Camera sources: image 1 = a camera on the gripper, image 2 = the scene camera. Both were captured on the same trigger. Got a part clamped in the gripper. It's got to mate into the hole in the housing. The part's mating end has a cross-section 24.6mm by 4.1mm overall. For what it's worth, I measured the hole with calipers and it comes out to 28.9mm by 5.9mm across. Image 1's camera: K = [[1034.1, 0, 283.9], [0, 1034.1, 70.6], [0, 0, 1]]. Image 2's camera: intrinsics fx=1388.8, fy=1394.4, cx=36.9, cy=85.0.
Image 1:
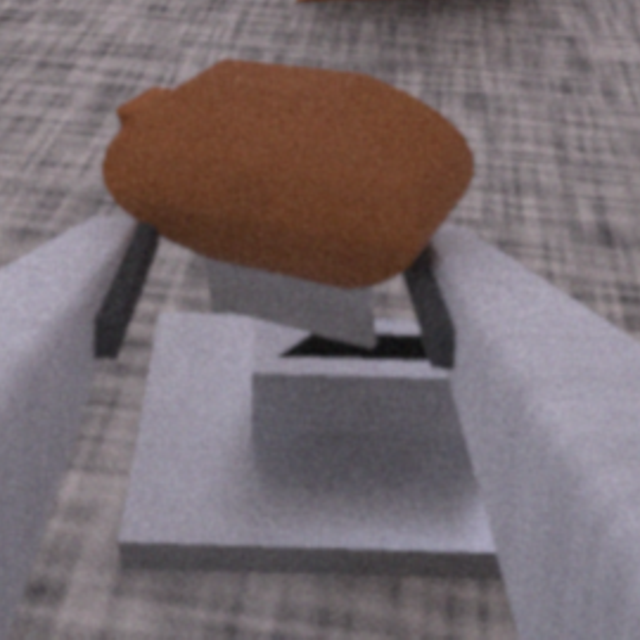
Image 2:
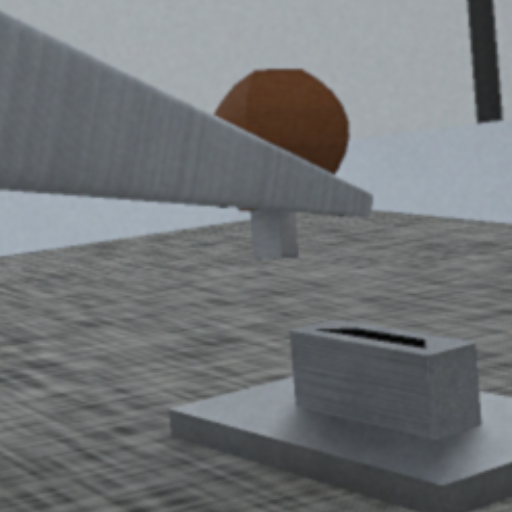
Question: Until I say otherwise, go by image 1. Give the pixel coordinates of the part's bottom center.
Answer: (297, 319)

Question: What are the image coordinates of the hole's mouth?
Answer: (372, 346)

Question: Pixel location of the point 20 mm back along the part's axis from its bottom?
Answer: (285, 183)

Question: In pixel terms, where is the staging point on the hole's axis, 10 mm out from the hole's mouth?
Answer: (376, 293)

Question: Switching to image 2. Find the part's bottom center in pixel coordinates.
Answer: (277, 258)

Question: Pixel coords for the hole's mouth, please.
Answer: (378, 336)

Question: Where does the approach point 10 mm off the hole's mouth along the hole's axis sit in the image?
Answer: (373, 282)

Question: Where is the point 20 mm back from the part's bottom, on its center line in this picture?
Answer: (270, 151)

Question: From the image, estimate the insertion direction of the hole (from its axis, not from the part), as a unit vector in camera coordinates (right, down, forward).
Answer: [0.09, 1.00, 0.02]

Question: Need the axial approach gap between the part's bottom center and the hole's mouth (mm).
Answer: 15

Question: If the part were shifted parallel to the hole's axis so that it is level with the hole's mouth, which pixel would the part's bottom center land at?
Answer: (284, 340)

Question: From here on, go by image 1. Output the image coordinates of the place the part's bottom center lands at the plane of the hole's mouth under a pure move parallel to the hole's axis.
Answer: (293, 406)

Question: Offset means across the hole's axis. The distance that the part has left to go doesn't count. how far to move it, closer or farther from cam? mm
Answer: farther, 13 mm

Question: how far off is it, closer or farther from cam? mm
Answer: closer, 13 mm

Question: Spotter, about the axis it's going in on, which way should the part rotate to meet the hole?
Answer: Counterclockwise

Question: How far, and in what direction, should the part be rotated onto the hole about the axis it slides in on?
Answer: 28.0 degrees counterclockwise

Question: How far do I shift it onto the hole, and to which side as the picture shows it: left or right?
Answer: 11 mm to the right

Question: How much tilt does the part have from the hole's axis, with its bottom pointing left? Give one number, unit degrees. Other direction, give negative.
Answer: -6.6

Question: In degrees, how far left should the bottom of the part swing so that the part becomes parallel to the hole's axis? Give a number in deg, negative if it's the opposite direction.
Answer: 6.6

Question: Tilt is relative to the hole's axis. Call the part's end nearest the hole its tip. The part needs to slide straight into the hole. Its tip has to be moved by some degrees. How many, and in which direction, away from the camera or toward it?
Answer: 6.6 degrees, away from the camera.

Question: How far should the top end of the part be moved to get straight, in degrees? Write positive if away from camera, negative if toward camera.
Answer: -6.6°
